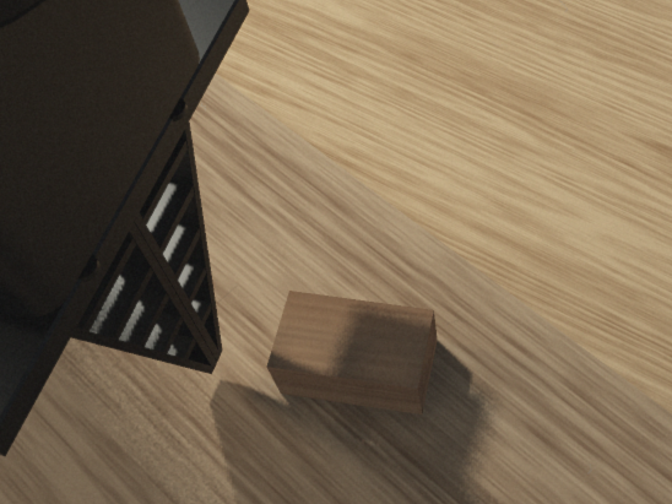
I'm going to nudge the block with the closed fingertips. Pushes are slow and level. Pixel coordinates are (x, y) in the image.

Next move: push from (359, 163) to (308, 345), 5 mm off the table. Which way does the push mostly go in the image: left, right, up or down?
down

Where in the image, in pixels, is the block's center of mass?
(355, 352)

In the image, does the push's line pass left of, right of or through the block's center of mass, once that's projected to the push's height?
Left of it

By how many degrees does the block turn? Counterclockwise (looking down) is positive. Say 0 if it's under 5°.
36
